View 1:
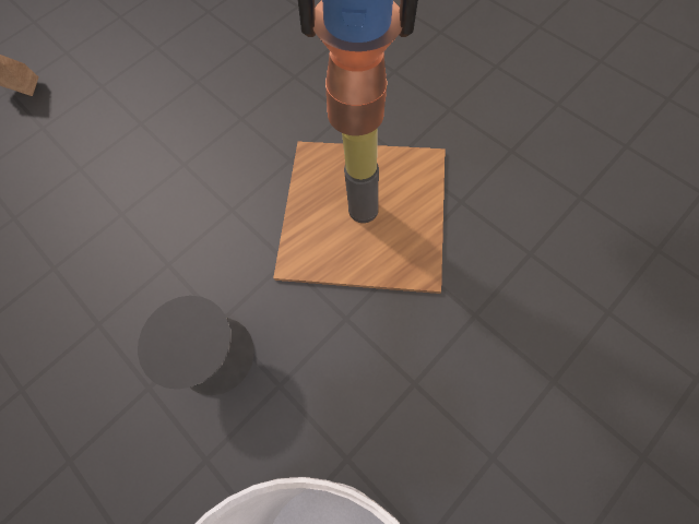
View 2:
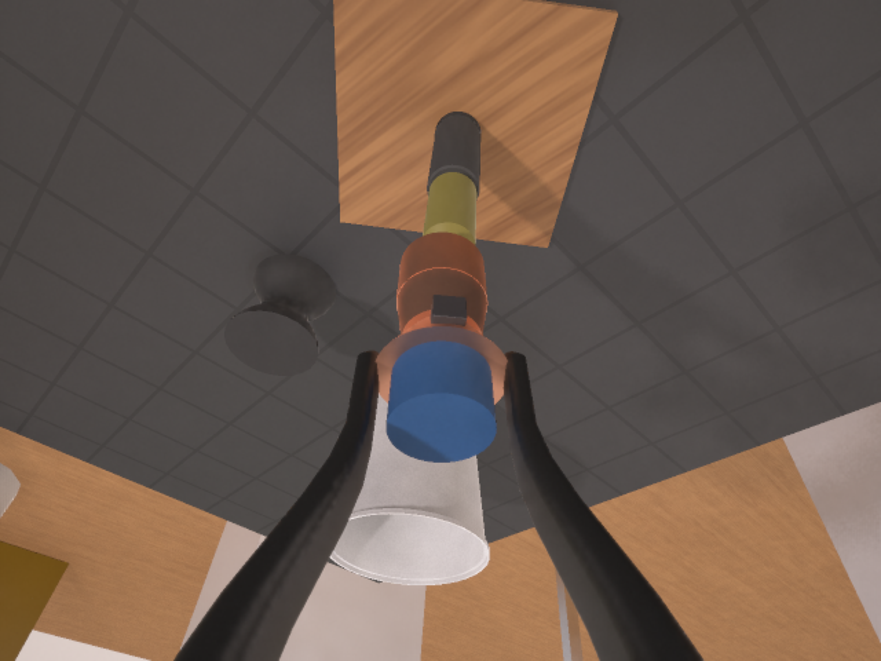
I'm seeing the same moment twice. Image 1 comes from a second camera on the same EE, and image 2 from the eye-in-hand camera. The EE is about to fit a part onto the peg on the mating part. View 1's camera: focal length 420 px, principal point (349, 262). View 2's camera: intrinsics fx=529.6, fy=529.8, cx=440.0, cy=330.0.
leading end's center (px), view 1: (355, 114)
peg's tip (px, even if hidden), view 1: (359, 123)
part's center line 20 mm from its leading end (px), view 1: (356, 69)
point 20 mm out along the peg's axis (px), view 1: (357, 84)
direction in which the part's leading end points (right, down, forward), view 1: [0.00, 0.41, 0.91]
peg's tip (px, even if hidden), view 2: (448, 250)
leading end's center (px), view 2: (442, 268)
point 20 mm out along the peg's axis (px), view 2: (443, 302)
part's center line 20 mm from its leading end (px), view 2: (441, 320)
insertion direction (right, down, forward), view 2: [0.06, -0.69, 0.72]
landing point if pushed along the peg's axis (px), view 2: (443, 252)
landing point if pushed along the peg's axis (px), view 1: (356, 125)
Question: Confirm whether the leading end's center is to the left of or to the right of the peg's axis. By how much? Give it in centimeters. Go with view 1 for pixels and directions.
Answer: left, 0.11 cm
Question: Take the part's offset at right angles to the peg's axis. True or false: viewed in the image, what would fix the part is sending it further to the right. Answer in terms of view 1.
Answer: True
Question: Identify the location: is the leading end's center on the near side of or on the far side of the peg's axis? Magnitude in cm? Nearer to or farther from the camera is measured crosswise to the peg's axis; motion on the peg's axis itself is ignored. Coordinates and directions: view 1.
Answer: near side, 0.08 cm
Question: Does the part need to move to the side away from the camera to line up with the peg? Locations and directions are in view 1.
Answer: Yes
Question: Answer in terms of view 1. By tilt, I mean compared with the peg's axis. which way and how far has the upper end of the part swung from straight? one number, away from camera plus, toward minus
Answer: +3°
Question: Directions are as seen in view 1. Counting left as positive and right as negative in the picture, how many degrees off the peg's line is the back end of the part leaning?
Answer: -3°
